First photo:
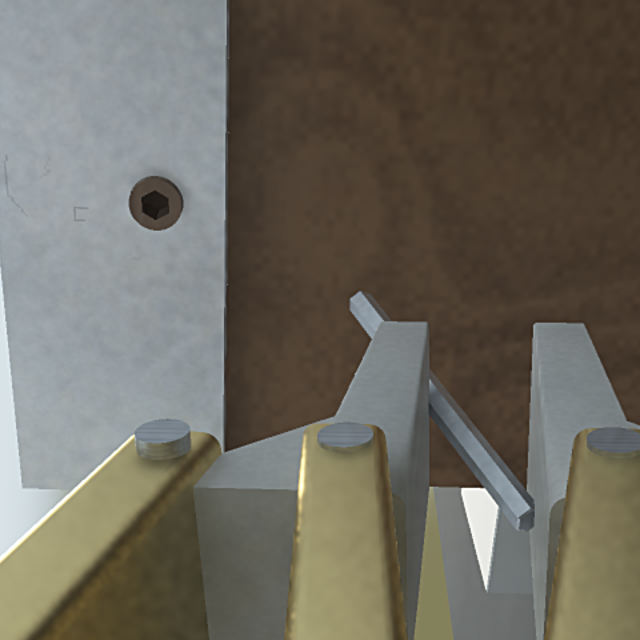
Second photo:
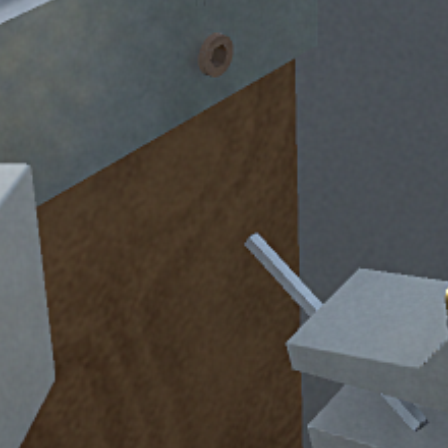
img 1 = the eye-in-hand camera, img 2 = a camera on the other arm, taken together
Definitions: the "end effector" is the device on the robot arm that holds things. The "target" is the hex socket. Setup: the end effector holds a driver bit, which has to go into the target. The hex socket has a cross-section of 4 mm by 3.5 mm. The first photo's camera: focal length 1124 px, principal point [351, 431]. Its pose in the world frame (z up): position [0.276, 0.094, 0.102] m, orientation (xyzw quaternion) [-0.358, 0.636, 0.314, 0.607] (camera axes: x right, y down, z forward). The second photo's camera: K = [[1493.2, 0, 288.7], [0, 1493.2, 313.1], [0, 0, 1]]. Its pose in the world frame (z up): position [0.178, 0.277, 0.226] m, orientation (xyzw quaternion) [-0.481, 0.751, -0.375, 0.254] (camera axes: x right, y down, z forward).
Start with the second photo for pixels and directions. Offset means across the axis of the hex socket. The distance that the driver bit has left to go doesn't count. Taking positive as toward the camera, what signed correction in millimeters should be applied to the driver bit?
+11 mm
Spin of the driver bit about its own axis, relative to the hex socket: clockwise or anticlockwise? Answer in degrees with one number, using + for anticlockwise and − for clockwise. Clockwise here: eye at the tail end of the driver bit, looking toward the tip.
5.7
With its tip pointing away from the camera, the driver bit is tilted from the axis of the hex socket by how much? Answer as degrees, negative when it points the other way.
-7.0
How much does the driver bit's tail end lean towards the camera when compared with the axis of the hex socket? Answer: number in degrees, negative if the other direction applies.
-7.0
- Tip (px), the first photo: [359, 301]
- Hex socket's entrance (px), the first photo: [155, 205]
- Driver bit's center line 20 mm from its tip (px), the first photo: [430, 392]
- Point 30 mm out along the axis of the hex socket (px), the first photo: [123, 298]
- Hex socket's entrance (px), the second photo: [219, 56]
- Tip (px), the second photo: [251, 239]
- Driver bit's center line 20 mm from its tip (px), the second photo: [329, 325]
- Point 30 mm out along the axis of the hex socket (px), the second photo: [370, 111]
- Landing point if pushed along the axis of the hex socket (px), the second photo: [198, 216]
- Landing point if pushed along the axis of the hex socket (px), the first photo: [355, 266]
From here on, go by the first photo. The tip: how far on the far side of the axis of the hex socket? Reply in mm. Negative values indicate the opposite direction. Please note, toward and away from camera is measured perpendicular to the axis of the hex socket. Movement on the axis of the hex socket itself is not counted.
5
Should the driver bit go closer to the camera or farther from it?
Closer
